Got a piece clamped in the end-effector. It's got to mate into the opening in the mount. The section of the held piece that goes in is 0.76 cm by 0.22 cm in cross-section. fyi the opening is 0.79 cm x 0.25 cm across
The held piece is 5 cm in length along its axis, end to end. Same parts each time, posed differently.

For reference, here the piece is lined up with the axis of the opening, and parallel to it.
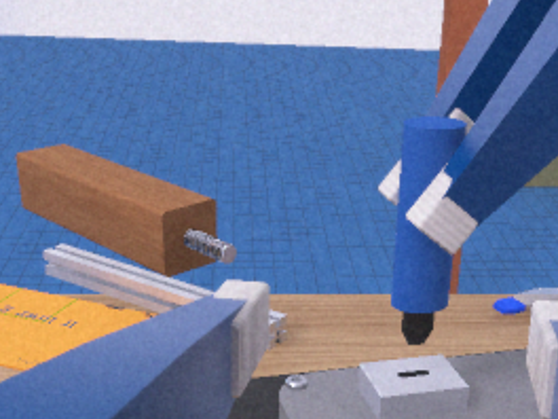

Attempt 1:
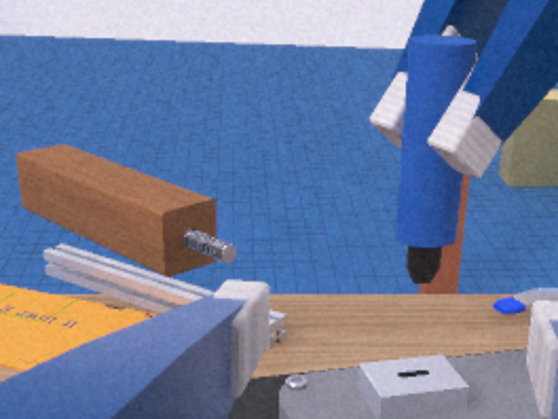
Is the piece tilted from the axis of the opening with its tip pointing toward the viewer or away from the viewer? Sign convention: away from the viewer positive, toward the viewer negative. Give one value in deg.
0
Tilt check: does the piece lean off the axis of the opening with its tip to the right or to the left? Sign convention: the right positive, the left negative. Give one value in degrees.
0
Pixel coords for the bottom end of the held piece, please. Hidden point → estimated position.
(422, 282)
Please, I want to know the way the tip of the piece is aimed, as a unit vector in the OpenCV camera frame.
[-0.06, 0.87, 0.48]

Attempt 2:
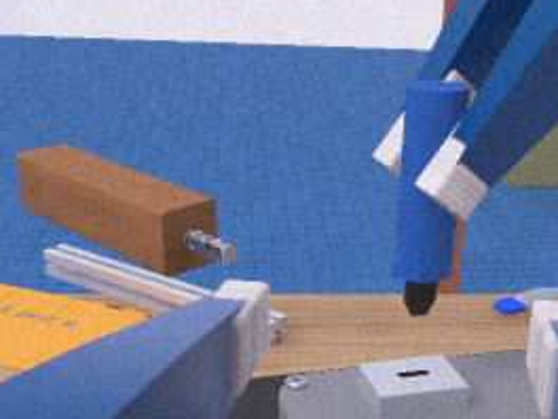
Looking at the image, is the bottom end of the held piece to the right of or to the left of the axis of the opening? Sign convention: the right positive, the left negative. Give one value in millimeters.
0.0
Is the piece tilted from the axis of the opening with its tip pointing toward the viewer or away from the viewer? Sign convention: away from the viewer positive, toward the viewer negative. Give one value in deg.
0
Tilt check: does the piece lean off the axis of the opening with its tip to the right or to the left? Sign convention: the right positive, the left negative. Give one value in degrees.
0
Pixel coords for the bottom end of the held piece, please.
(418, 314)
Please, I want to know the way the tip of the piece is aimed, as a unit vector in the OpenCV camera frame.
[-0.06, 0.87, 0.48]

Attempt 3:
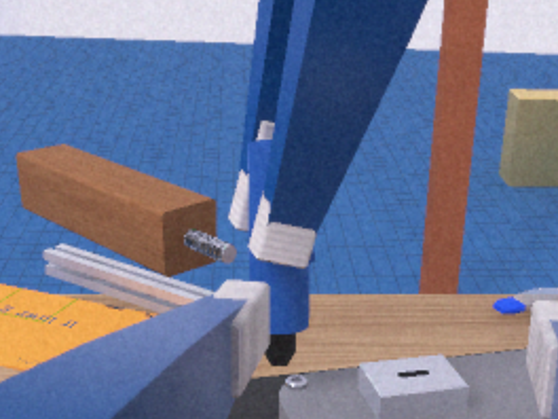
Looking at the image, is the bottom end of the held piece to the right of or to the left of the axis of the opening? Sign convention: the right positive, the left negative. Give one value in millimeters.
-31.1
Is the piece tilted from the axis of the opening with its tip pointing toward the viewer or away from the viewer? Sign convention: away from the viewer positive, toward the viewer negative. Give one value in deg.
-1
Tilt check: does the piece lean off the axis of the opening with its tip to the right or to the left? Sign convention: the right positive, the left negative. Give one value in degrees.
0
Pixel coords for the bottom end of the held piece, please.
(279, 364)
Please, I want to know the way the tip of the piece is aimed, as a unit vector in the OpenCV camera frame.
[-0.05, 0.88, 0.47]

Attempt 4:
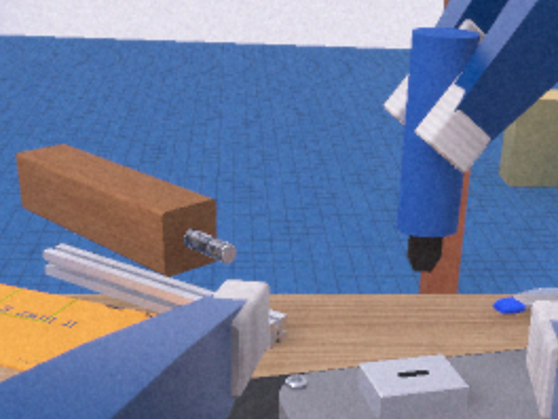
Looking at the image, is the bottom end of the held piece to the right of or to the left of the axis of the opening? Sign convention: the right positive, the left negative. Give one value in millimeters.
0.1
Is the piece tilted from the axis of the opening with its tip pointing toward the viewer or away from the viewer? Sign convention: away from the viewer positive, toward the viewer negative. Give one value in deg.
2
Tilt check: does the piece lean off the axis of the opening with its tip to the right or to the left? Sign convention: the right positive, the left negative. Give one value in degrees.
-1
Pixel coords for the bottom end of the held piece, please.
(422, 271)
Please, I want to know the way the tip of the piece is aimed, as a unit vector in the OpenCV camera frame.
[-0.06, 0.86, 0.50]

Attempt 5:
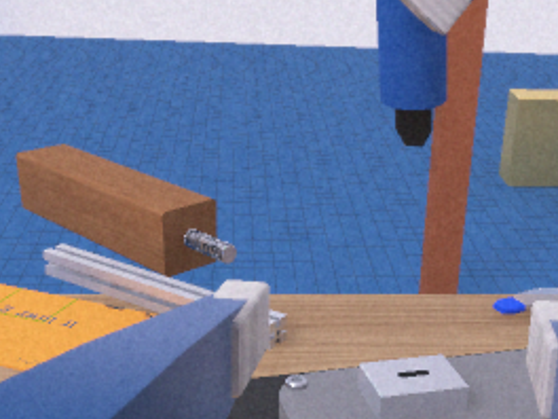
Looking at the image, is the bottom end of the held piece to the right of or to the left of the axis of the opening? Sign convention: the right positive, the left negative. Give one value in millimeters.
-3.9
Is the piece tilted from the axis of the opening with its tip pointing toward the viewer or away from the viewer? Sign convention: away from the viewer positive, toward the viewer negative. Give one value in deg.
13
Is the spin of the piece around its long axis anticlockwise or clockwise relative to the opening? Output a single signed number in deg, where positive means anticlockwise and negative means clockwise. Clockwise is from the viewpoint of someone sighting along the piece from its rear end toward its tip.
-29
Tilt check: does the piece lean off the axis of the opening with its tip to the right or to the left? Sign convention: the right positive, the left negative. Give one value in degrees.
5
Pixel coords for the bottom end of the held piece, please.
(414, 145)
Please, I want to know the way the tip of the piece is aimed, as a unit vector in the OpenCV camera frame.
[0.05, 0.75, 0.65]

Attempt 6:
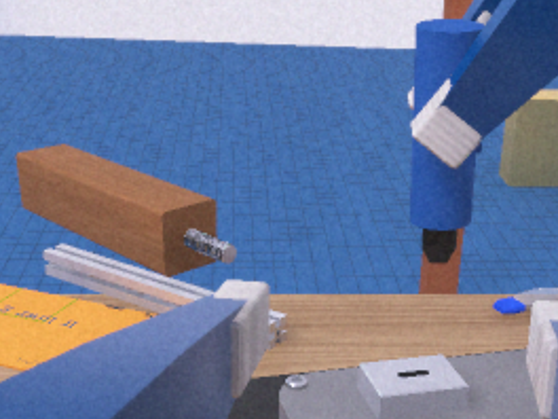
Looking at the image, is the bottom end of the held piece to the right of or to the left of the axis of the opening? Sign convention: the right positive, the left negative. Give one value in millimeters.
3.3
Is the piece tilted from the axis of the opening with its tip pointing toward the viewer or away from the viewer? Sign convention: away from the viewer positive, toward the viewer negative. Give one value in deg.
5
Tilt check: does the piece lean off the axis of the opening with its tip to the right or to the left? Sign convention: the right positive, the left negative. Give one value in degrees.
2
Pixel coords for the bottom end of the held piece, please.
(438, 262)
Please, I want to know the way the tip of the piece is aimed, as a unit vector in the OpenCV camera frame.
[-0.01, 0.83, 0.56]

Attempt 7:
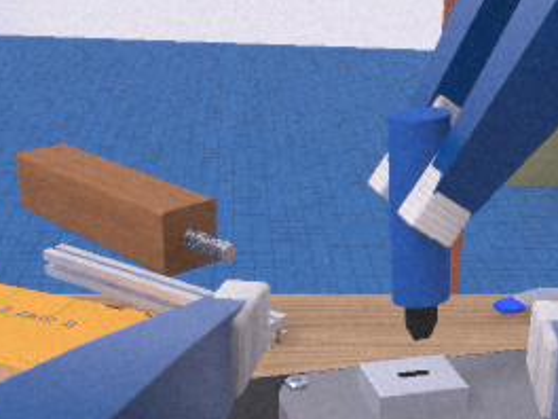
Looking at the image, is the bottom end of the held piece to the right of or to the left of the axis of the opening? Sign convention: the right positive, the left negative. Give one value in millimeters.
1.2
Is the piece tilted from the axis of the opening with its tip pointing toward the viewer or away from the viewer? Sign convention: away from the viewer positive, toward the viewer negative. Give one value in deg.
1
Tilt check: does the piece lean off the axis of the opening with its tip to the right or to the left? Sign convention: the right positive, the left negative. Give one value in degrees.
5
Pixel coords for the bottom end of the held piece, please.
(421, 338)
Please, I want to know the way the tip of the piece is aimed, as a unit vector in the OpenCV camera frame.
[0.03, 0.87, 0.49]
